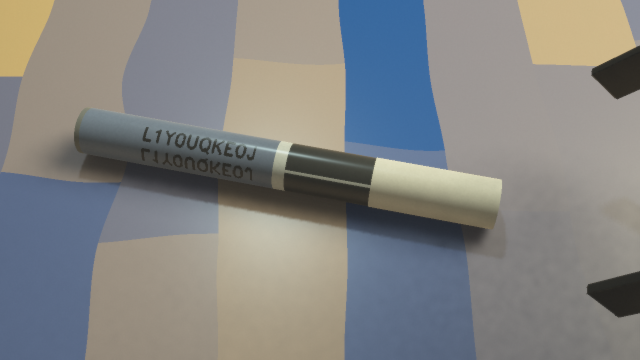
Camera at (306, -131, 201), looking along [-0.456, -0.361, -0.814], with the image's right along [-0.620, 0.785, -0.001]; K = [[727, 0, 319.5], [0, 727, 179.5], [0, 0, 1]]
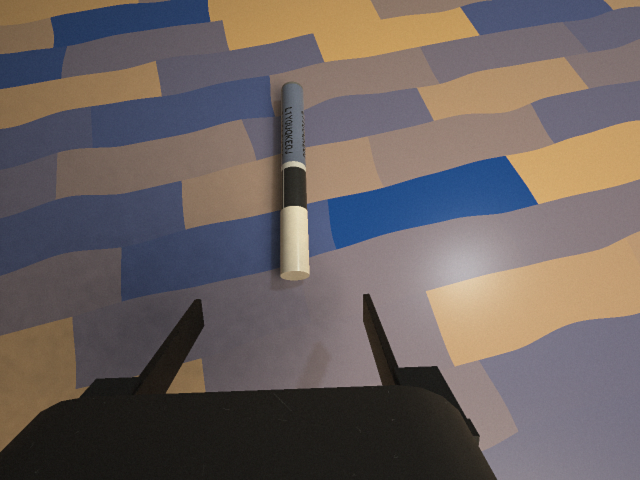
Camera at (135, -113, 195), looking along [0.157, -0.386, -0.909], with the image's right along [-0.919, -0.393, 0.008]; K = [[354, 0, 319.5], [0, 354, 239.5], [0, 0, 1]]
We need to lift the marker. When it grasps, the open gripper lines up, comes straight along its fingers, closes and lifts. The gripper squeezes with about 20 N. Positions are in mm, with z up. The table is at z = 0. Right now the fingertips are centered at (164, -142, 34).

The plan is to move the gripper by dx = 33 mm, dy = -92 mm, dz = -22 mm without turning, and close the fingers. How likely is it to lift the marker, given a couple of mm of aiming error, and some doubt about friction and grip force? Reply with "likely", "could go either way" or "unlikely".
likely
